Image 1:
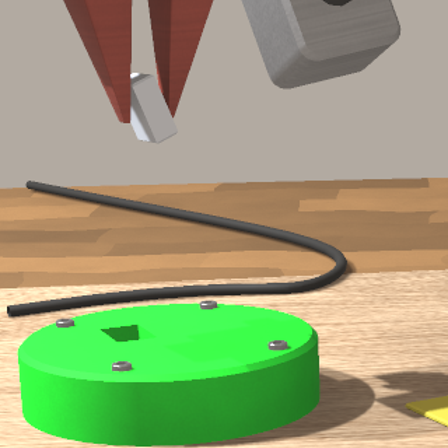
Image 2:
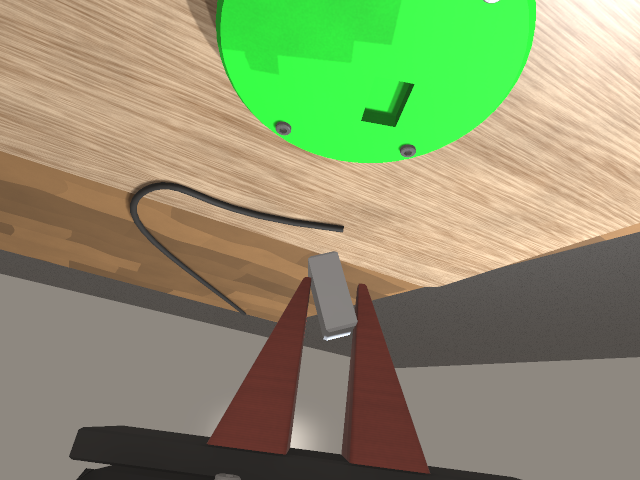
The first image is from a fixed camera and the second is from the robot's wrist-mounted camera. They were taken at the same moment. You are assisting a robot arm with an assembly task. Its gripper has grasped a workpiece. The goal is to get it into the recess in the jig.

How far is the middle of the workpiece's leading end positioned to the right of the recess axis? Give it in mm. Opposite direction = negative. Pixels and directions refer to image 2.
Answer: -16
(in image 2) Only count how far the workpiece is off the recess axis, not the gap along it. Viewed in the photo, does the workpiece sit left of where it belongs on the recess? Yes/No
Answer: Yes
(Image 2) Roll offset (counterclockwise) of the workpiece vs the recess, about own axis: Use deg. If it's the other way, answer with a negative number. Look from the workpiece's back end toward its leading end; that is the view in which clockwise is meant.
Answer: 5
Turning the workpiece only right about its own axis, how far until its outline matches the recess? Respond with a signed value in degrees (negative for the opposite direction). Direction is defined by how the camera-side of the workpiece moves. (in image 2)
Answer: 5
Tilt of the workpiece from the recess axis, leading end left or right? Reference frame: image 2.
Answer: Left
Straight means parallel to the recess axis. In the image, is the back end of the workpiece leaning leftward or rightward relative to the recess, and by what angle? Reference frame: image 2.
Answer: Rightward, 21°
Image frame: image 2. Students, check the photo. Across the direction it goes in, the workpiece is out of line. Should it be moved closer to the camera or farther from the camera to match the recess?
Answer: Closer
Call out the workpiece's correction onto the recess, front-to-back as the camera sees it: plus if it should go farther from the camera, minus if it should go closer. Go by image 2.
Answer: -1 mm
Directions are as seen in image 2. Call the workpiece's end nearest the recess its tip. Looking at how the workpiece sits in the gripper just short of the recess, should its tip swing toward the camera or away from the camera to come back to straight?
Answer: Its tip should swing 4° away from the camera.
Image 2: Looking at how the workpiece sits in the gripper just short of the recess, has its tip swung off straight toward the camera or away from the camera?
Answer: Its tip has swung 4° toward the camera.
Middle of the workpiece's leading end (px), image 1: (158, 137)
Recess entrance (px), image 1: (127, 333)
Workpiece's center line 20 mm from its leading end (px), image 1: (134, 81)
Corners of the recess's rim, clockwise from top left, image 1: (99, 329), (137, 324), (157, 337), (117, 342)
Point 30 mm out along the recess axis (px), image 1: (122, 244)
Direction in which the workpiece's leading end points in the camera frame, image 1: [0.38, 0.84, 0.38]
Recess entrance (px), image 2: (386, 103)
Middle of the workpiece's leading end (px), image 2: (321, 262)
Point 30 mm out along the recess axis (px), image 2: (382, 171)
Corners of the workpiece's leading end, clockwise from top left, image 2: (310, 256), (334, 251), (330, 267), (309, 272)
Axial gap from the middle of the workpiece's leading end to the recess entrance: 63 mm
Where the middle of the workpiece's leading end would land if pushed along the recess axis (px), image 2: (341, 103)
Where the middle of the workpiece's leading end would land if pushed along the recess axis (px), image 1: (169, 325)
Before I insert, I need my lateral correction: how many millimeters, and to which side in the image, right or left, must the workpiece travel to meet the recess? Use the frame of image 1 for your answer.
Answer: 14 mm, left
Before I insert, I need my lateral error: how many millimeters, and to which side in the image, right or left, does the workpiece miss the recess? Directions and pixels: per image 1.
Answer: 14 mm, right
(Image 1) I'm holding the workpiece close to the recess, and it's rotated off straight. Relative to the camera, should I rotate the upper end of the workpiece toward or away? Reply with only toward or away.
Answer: away
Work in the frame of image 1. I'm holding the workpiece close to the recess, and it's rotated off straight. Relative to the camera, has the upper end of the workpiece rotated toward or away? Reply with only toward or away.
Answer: toward
